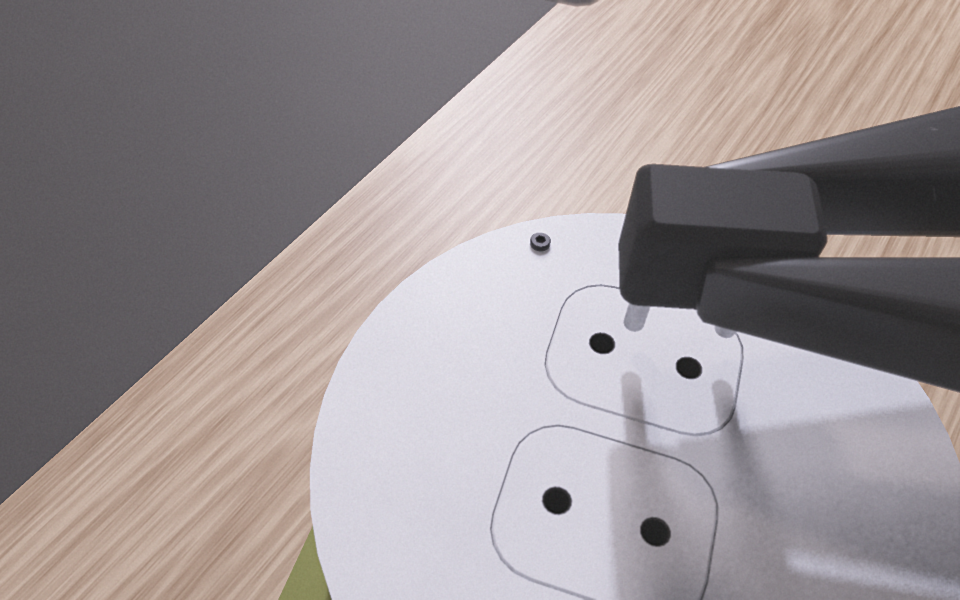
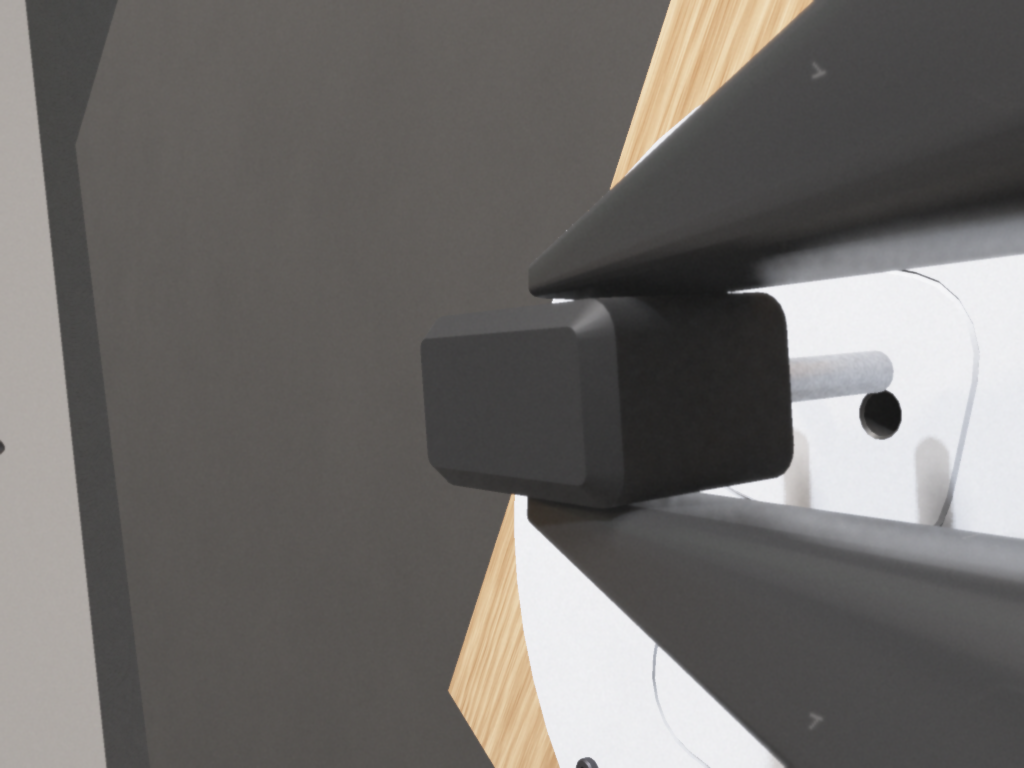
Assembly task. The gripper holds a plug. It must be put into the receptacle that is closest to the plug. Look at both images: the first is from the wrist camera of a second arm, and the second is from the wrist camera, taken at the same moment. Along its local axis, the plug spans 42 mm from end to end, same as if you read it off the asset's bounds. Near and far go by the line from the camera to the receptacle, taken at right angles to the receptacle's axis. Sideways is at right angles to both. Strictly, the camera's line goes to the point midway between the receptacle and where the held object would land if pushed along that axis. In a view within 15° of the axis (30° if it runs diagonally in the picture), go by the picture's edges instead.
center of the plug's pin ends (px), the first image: (678, 327)
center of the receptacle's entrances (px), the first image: (645, 355)
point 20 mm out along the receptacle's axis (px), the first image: (664, 299)
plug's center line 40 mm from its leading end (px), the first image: (730, 203)
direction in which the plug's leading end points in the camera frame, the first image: [-0.02, 0.55, 0.83]
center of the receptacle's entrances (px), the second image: (815, 393)
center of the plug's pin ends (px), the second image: (808, 372)
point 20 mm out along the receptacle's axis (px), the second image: (692, 397)
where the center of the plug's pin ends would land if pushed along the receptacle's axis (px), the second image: (854, 371)
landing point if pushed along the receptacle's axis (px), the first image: (670, 347)
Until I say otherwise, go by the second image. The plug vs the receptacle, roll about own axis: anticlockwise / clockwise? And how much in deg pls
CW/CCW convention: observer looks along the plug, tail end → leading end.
anticlockwise, 14 degrees
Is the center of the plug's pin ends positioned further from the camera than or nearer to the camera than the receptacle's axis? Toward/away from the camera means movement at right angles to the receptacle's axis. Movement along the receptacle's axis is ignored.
nearer
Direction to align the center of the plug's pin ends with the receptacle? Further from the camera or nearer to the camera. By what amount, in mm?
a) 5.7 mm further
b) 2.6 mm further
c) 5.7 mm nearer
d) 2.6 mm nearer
a
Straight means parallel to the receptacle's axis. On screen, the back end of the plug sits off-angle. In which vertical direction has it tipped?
Down
